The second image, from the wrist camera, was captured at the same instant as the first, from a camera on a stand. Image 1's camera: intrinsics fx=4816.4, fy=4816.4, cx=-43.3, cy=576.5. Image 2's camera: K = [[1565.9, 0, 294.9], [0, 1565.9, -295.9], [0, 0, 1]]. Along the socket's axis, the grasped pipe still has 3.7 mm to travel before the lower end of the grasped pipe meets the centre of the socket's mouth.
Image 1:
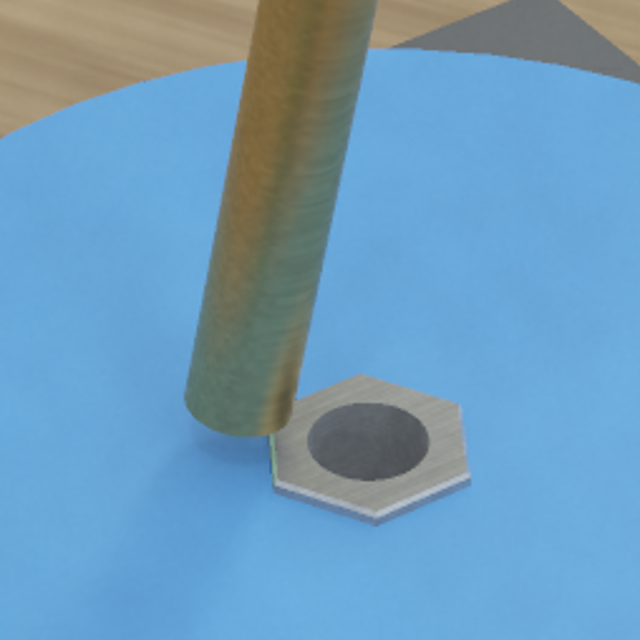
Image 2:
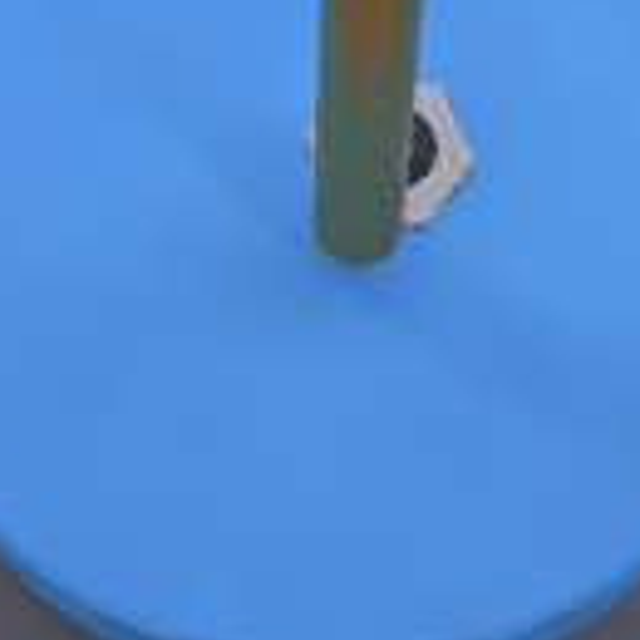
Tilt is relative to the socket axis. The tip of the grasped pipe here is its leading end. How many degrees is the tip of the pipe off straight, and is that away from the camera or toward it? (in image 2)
9°, toward the camera
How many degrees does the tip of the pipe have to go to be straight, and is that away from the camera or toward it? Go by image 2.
9°, away from the camera
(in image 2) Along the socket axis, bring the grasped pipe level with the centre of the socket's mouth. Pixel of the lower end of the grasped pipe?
[357, 238]
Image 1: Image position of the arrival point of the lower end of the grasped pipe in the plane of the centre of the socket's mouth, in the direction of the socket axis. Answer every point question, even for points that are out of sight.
[238, 432]
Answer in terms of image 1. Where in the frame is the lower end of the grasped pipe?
[238, 402]
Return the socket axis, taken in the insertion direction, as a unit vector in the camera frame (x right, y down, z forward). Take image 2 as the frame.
[0.01, 0.67, 0.75]
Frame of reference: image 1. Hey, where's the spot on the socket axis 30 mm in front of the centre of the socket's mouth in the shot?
[372, 186]
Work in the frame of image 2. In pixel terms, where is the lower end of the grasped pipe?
[357, 225]
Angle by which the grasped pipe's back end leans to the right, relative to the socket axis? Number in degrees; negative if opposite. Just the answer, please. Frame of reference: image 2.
0
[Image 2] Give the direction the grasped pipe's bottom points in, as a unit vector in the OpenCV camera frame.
[-0.01, 0.78, 0.63]
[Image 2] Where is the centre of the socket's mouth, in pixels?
[389, 145]
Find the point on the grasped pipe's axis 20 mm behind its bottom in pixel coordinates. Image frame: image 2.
[364, 119]
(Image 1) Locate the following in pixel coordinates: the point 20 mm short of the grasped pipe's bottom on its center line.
[272, 233]
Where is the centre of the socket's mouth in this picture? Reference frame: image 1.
[368, 441]
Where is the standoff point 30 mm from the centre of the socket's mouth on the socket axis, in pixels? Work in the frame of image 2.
[400, 18]
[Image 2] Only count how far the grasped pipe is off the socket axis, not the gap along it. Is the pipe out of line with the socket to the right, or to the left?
left
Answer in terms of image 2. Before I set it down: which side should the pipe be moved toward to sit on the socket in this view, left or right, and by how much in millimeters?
Right, 3.1 millimeters
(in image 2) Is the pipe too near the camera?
Yes
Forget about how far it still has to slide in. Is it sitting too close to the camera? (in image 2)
Yes
